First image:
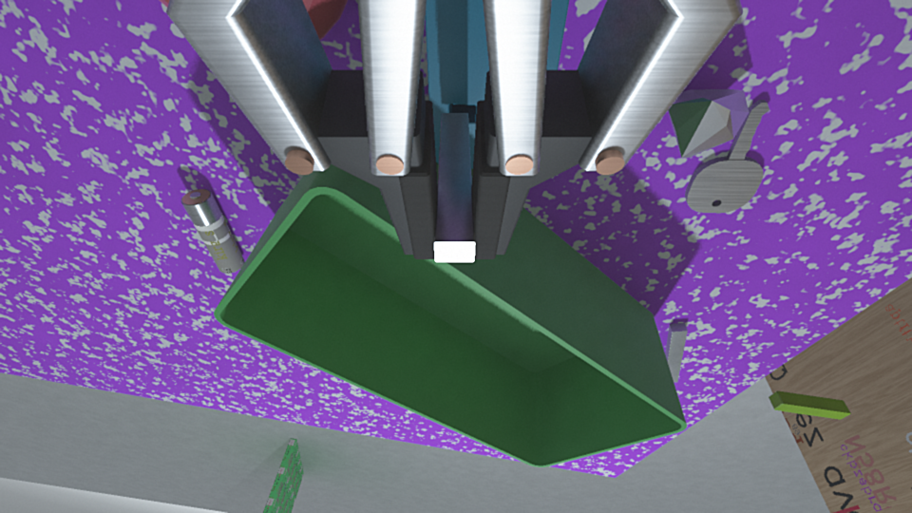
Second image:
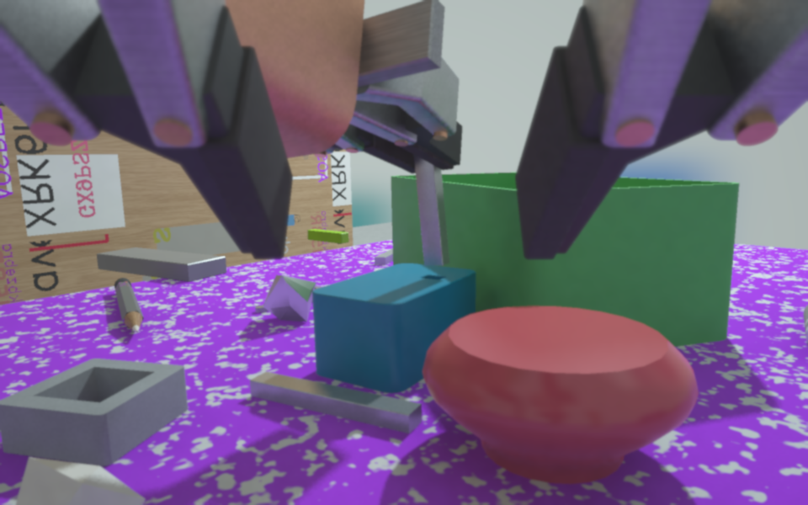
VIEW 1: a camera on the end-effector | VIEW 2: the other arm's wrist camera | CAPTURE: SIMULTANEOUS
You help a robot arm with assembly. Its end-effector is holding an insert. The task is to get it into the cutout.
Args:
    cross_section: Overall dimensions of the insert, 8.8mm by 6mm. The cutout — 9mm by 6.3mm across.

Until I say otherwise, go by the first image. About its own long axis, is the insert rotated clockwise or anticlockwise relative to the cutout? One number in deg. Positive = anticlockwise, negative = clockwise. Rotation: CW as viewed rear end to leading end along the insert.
0
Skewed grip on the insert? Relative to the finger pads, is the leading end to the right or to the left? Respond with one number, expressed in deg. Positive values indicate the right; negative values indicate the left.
0
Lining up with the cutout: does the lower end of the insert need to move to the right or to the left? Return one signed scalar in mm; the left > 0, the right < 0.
-2.0
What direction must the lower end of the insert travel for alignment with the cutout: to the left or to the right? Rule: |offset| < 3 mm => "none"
none
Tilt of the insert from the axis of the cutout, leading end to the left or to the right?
left
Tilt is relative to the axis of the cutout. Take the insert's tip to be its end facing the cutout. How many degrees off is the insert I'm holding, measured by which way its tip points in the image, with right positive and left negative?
-5°
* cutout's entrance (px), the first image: (462, 114)
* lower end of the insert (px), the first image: (454, 121)
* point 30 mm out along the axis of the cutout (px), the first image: (454, 161)
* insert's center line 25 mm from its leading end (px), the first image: (454, 162)
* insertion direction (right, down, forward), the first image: [0.09, -0.70, 0.71]
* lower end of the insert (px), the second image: (437, 264)
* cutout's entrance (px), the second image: (432, 277)
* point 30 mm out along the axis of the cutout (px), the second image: (432, 204)
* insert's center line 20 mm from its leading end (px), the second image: (432, 215)
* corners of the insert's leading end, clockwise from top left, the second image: (424, 265), (431, 262), (450, 262), (442, 265)
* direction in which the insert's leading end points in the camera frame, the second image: [0.10, 0.99, 0.12]
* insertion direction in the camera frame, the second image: [0.02, 0.99, 0.17]
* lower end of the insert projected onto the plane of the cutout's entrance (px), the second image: (437, 277)
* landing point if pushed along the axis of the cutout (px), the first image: (456, 113)
